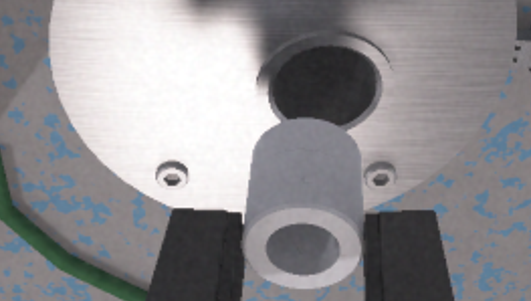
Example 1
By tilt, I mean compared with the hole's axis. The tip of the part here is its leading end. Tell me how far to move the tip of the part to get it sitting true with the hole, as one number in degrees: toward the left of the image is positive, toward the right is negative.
6.8°

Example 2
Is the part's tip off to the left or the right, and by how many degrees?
The right, 6.8°

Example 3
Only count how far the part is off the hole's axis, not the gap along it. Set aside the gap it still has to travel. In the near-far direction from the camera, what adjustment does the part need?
Move it nearer the camera.

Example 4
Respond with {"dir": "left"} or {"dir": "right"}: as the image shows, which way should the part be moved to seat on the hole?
{"dir": "right"}

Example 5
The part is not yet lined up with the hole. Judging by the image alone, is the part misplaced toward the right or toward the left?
Toward the left

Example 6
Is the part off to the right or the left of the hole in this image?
The left

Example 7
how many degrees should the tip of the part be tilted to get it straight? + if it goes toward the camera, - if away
+3.8°
